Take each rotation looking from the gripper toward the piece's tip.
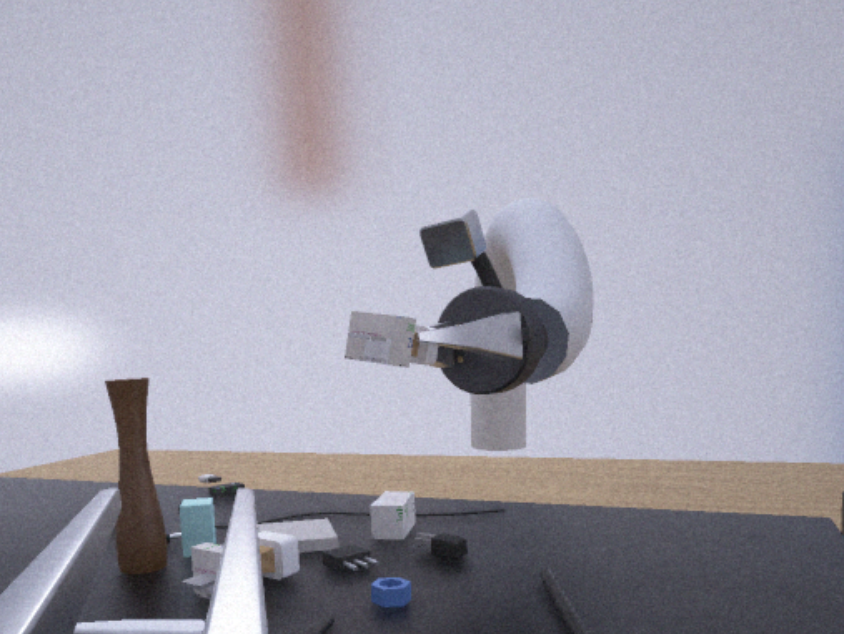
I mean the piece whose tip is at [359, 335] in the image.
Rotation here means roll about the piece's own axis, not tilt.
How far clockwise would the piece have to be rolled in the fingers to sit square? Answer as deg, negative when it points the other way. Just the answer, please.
13
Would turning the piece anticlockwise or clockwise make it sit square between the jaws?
Clockwise
